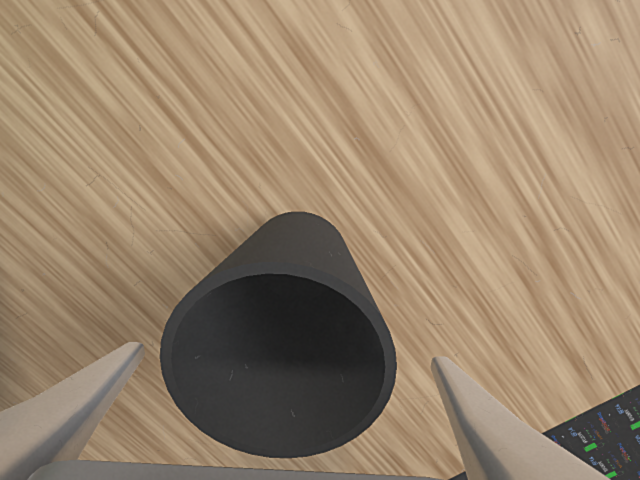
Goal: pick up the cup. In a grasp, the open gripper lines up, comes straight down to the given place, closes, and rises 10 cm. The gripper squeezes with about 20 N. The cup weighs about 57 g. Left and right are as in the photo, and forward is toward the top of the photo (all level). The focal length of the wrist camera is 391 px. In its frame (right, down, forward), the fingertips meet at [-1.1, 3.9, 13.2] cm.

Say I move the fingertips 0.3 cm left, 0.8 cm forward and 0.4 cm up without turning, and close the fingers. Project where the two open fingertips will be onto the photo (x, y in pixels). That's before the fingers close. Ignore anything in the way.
[124, 337] and [426, 351]

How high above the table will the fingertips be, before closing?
7.8 cm

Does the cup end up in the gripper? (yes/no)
yes

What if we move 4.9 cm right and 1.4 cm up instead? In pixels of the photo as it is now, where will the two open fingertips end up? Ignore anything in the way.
[283, 381] and [606, 396]

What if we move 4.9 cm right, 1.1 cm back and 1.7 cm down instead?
[295, 348] and [545, 360]

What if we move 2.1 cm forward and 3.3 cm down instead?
[172, 254] and [414, 265]

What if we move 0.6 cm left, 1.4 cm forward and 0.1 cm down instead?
[121, 312] and [417, 326]

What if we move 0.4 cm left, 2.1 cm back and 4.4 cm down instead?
[185, 330] and [395, 340]

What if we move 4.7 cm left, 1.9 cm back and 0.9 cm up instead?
[4, 411] and [291, 425]

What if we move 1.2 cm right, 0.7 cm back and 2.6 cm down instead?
[203, 324] and [442, 336]

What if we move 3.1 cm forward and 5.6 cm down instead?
[189, 214] and [406, 224]
